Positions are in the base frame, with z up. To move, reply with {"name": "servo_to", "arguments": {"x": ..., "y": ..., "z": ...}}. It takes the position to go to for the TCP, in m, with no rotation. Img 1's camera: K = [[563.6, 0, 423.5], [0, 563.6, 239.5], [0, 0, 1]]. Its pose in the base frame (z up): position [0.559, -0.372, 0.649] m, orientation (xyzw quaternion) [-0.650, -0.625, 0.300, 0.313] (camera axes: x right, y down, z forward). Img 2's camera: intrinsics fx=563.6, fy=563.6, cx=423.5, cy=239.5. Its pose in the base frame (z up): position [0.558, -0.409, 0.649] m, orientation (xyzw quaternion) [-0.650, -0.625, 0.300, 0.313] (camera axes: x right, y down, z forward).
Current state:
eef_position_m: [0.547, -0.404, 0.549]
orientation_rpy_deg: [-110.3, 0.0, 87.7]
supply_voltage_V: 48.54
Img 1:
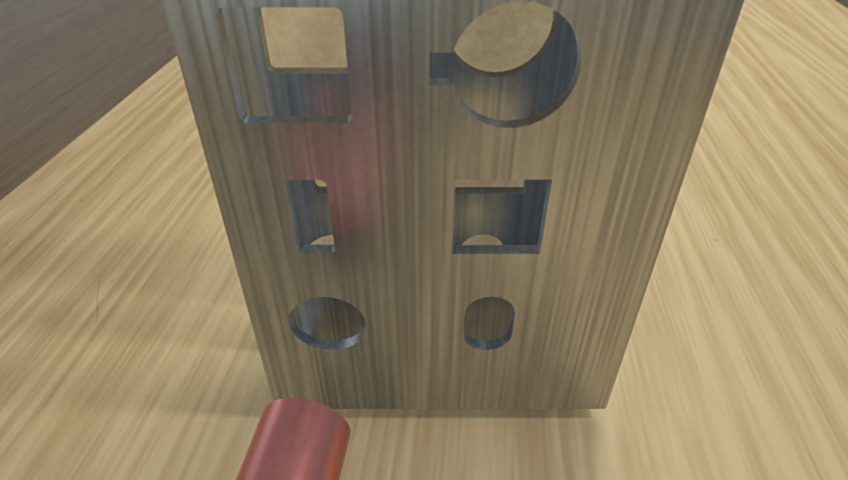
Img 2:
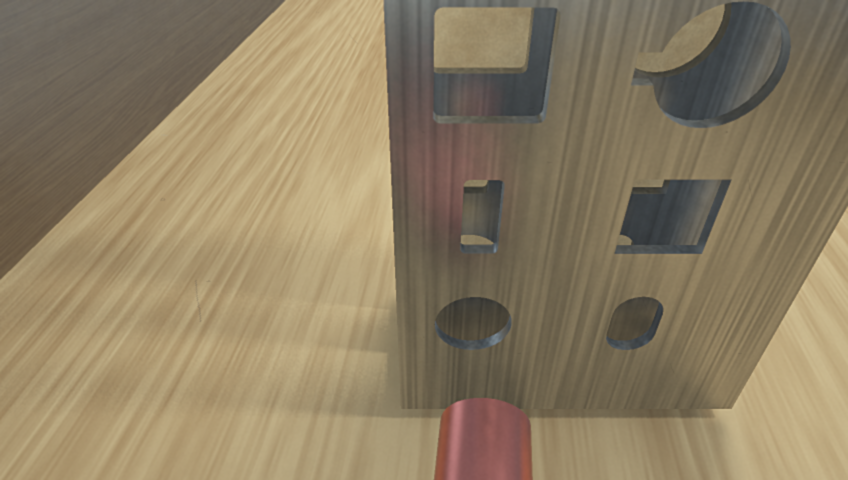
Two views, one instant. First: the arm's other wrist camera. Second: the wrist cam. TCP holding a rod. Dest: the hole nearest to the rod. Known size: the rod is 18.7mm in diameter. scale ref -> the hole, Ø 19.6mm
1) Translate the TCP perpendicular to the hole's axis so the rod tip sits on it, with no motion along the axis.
{"name": "servo_to", "arguments": {"x": 0.547, "y": -0.404, "z": 0.545}}

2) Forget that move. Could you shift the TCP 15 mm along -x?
{"name": "servo_to", "arguments": {"x": 0.532, "y": -0.404, "z": 0.549}}
